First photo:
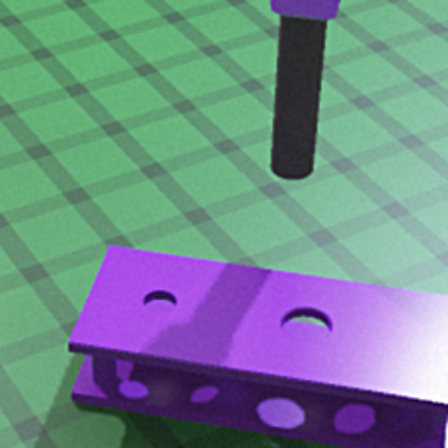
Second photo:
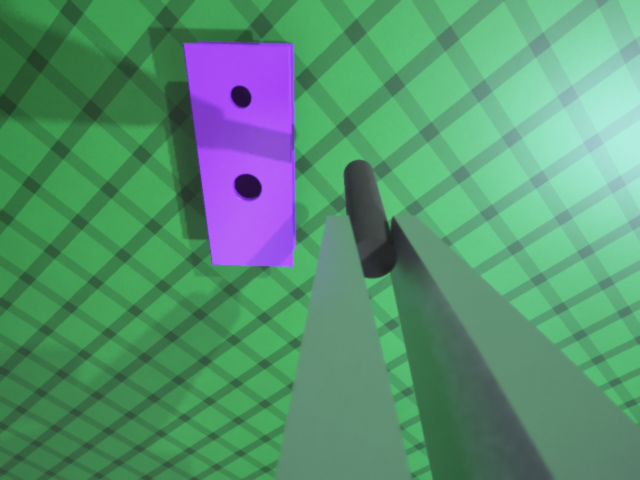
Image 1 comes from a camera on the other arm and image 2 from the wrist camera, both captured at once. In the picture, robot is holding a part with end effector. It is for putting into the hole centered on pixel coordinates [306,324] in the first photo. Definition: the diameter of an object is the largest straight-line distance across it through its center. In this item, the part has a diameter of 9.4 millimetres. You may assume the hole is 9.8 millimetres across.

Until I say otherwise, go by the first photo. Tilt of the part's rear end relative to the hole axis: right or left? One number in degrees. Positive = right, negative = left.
0
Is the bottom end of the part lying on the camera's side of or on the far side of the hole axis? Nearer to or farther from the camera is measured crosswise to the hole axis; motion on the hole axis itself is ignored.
far side
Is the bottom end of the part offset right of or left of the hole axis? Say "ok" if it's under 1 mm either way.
left
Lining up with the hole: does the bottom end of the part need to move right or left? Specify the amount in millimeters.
6.0 mm right
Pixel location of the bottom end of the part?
(291, 167)
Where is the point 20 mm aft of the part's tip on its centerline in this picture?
(298, 87)
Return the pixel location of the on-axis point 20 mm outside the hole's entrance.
(314, 245)
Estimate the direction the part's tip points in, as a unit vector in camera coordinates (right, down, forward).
[-0.01, 0.72, 0.69]
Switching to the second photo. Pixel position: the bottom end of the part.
(358, 174)
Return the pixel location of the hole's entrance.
(246, 187)
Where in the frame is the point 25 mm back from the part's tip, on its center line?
(364, 206)
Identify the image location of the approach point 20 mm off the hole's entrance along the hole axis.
(235, 211)
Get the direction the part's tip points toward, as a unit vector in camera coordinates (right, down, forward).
[0.03, -0.48, 0.88]
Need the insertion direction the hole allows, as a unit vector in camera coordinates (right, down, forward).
[0.01, -0.48, 0.88]
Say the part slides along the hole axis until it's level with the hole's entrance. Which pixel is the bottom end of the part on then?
(356, 163)
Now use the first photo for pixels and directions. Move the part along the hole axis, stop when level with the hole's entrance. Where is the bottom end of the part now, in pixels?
(288, 206)
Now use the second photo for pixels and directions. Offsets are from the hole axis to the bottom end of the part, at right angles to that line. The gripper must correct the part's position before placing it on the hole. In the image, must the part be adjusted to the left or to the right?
To the left
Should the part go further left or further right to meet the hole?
left
